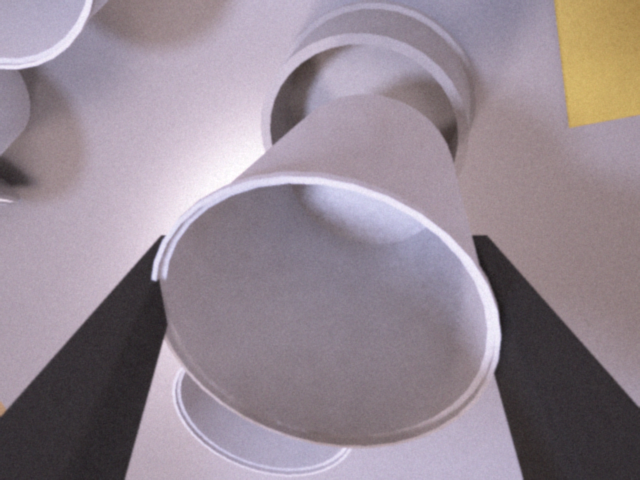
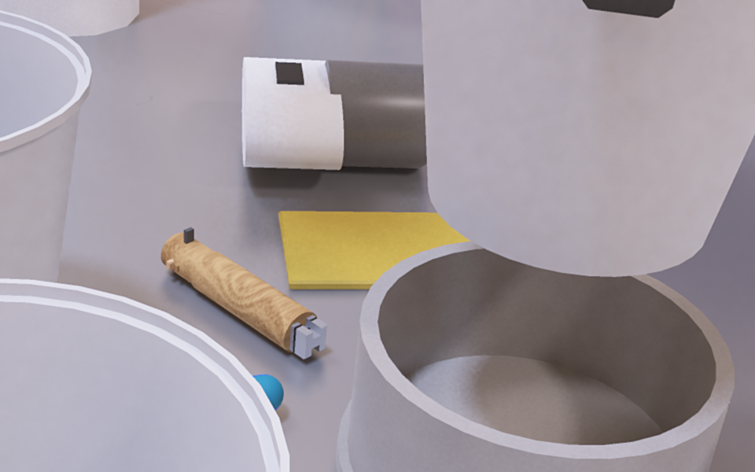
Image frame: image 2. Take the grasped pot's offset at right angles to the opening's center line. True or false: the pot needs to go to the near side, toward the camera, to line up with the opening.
True
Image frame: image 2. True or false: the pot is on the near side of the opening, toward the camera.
False
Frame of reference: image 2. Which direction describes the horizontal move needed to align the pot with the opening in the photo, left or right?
Right
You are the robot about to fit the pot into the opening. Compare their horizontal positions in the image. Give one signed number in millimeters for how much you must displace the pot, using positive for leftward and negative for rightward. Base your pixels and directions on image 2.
-1 mm
